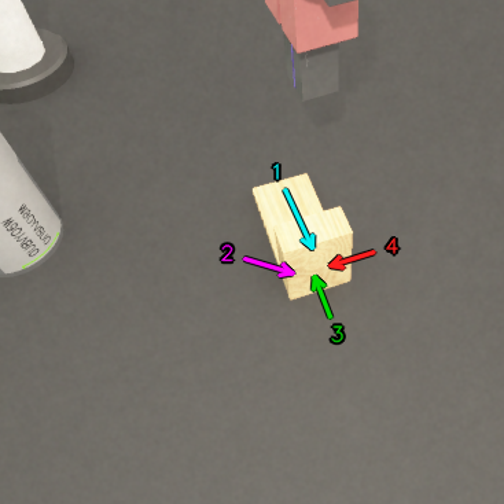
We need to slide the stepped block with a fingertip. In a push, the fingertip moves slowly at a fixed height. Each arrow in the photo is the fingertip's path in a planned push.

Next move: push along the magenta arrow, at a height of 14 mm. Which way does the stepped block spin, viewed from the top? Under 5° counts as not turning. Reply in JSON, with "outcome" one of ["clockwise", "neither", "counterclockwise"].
{"outcome": "counterclockwise"}
